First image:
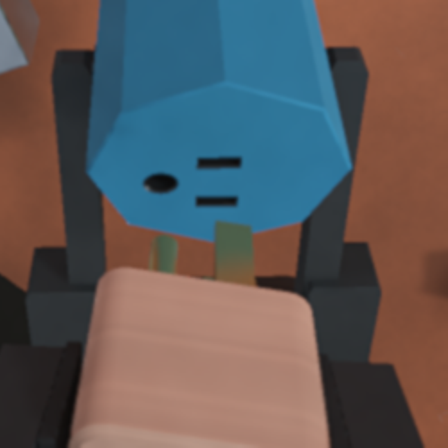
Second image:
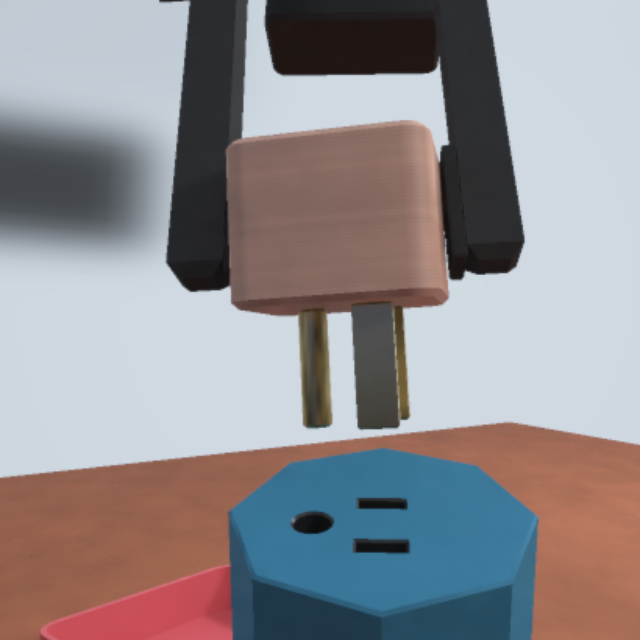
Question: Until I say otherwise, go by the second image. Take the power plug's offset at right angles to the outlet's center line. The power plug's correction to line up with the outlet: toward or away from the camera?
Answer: Toward

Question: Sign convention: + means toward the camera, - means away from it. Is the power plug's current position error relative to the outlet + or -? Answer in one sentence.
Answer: The error is -.

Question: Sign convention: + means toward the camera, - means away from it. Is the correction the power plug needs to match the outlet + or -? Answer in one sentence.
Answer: The correction is +.

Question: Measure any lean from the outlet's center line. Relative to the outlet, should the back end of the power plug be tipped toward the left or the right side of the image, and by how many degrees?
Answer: Toward the right side, 3 degrees

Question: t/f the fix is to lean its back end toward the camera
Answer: true

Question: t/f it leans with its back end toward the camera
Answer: false

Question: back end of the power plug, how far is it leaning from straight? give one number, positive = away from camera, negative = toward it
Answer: +17°

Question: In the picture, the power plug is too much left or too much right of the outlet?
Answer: Too much right
